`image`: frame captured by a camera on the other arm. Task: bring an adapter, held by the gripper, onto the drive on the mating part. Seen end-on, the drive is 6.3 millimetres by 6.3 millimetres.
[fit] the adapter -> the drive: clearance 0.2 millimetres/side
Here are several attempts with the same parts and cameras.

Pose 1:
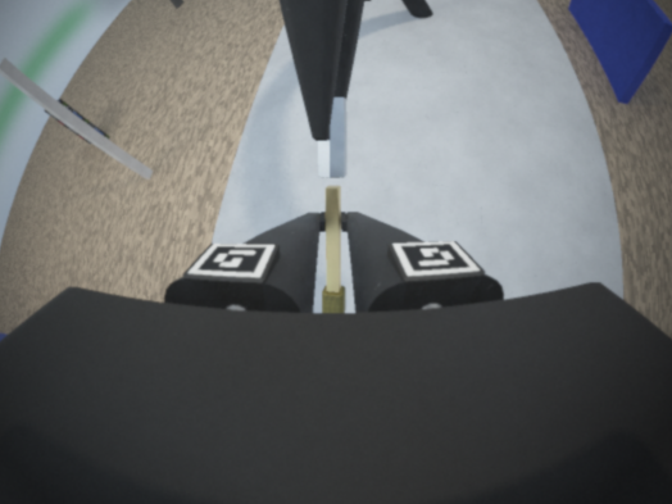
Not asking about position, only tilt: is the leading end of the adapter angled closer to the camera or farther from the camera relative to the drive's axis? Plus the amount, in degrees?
0.0°

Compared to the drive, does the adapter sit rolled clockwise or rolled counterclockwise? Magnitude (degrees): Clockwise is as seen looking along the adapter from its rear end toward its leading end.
0.0°

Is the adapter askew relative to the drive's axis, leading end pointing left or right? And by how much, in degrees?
0.0°

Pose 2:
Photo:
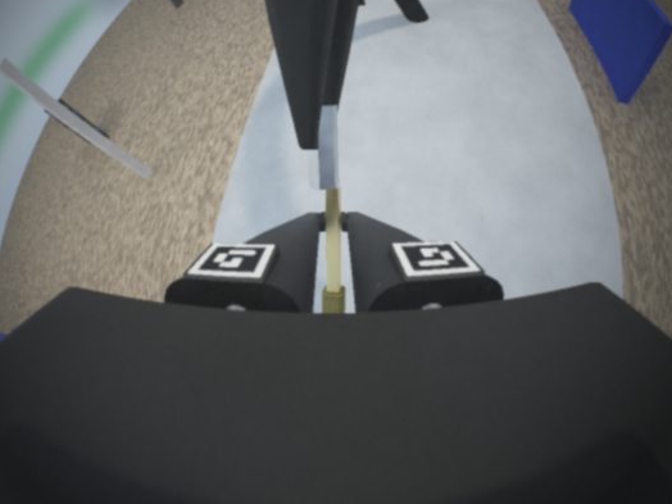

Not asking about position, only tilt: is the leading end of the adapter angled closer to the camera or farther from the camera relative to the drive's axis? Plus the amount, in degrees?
farther, 6.6°

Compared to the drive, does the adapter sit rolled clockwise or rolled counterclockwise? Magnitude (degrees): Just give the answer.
clockwise, 3.4°

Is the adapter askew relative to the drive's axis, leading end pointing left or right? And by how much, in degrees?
right, 1.2°

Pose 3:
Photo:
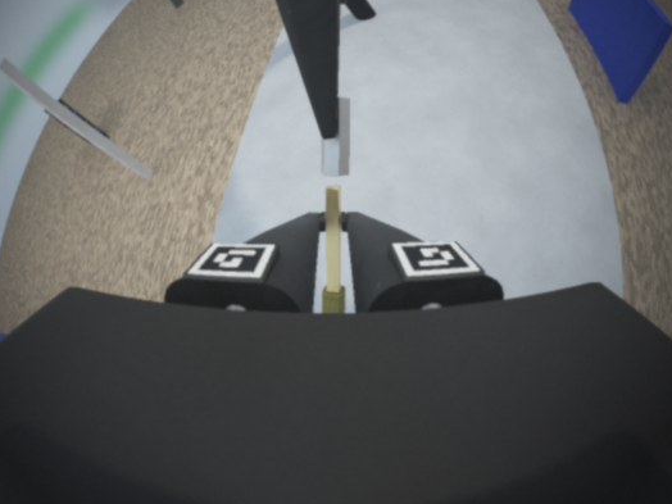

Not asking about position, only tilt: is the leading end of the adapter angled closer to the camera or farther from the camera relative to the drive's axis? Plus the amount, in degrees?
closer, 2.2°

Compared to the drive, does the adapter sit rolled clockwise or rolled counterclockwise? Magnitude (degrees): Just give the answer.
counterclockwise, 24.4°

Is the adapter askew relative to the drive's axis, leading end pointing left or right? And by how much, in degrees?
left, 0.9°

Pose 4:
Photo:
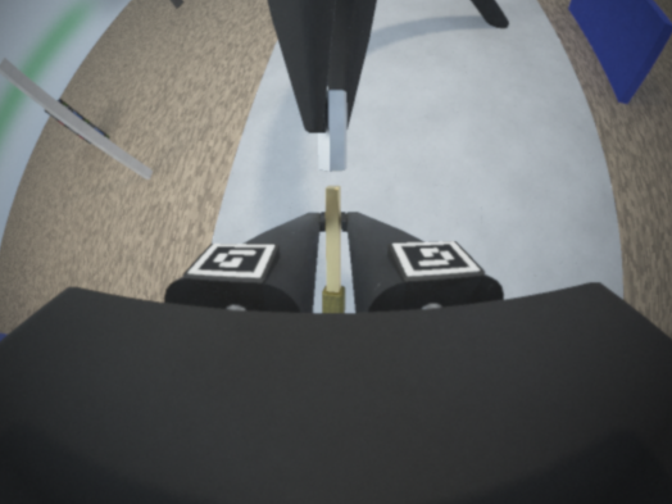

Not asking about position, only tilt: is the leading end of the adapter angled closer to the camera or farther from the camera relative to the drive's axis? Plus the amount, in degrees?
farther, 0.1°

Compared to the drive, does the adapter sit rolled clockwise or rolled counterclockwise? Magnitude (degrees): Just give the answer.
0.0°

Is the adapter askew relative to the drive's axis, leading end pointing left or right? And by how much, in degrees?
right, 0.1°

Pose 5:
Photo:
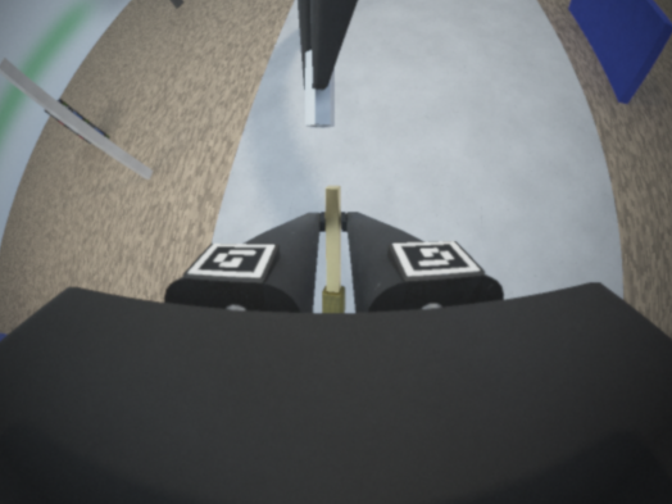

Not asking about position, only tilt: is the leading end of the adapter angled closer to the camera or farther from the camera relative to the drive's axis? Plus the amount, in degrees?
closer, 6.8°

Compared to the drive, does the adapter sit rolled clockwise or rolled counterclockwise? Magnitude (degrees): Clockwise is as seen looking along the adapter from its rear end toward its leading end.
clockwise, 4.7°

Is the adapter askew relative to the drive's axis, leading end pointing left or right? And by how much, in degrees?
left, 0.8°

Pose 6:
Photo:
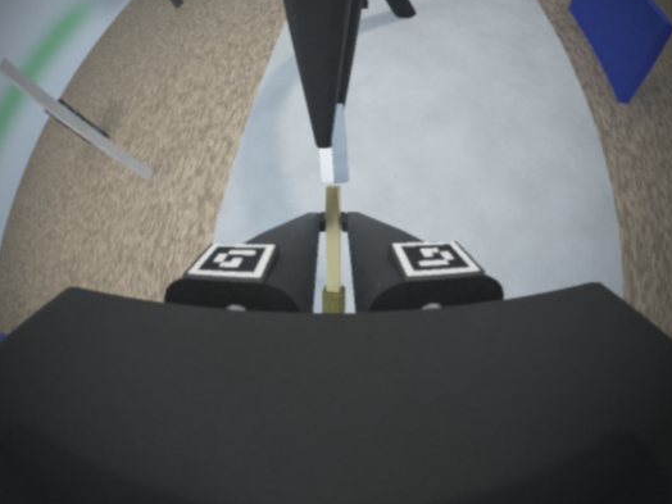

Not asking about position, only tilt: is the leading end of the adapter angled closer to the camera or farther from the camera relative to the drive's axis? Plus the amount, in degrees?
closer, 7.6°

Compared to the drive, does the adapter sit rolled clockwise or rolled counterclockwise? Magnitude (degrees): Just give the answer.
counterclockwise, 3.7°

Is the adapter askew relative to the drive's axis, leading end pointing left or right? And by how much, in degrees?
right, 3.5°

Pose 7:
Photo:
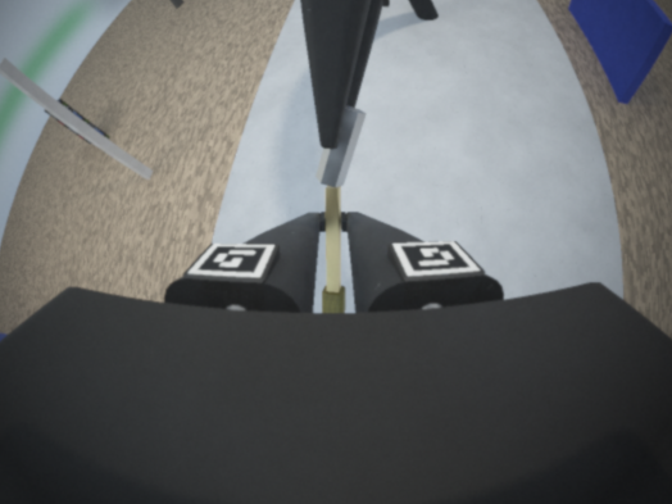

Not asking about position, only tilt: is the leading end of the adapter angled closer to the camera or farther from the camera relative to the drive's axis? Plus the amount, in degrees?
farther, 13.1°

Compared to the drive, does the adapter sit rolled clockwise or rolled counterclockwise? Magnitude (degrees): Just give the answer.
clockwise, 23.7°

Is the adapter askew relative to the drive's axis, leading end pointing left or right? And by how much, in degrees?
left, 16.0°

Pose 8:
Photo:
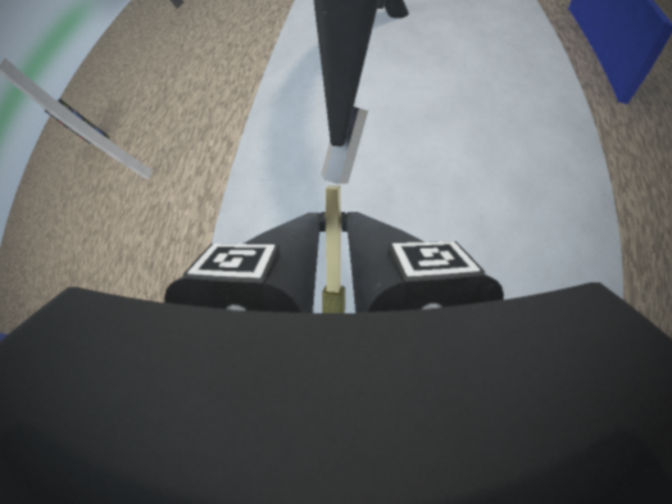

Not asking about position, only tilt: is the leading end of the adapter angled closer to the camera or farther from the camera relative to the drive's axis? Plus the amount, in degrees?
farther, 3.4°

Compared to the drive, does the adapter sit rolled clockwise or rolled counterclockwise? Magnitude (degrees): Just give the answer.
counterclockwise, 28.7°

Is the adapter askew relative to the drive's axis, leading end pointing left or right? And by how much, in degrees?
left, 15.2°
